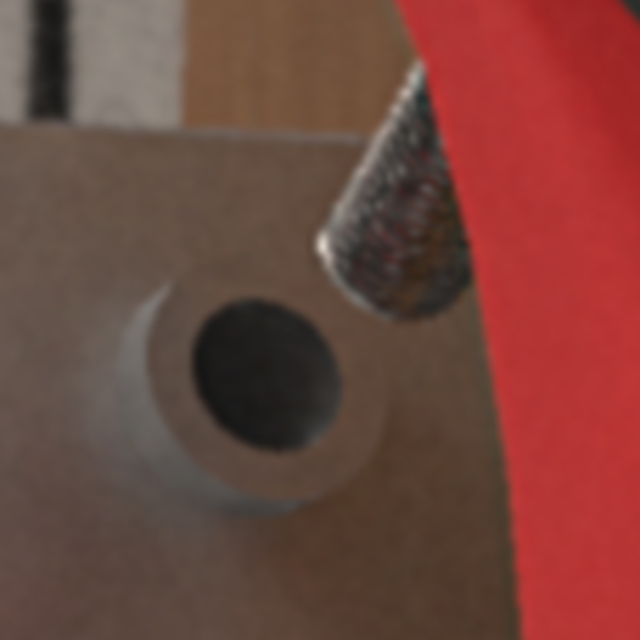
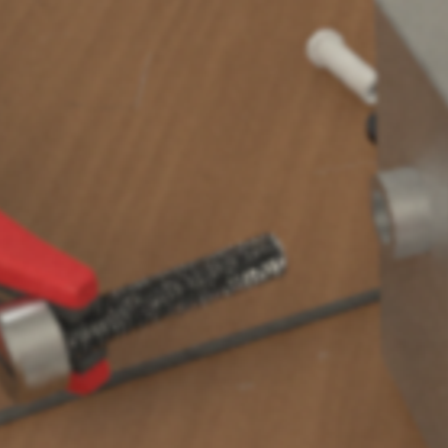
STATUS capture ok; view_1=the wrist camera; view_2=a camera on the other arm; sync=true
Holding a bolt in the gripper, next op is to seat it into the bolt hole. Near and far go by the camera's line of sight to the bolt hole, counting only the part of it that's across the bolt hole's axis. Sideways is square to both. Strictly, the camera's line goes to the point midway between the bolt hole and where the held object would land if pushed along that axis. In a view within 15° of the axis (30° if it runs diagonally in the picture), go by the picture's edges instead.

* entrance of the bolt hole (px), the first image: (266, 374)
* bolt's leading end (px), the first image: (391, 261)
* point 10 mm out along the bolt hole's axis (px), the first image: (322, 340)
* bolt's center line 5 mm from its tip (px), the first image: (419, 217)
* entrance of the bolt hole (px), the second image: (381, 216)
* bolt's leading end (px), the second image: (275, 254)
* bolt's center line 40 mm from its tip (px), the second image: (40, 343)
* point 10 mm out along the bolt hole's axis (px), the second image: (324, 229)
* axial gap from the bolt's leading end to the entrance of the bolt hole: 18.9 mm
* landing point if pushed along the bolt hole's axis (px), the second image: (386, 230)
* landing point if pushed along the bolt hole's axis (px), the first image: (278, 332)

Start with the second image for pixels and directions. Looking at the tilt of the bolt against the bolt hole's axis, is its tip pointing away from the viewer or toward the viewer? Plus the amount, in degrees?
away, 12 deg

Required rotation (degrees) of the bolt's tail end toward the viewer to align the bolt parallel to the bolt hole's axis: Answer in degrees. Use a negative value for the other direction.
-12

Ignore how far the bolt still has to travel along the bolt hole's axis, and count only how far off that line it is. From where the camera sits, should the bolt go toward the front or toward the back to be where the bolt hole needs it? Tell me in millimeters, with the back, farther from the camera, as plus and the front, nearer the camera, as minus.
+1.4 mm

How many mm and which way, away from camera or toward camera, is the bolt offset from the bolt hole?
1.4 mm toward the camera.

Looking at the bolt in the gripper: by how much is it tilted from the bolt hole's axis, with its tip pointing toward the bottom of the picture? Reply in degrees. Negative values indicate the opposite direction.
-8

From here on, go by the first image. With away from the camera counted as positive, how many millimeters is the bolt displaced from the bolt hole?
2.3 mm

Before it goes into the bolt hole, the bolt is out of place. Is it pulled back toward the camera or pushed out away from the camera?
Pushed out
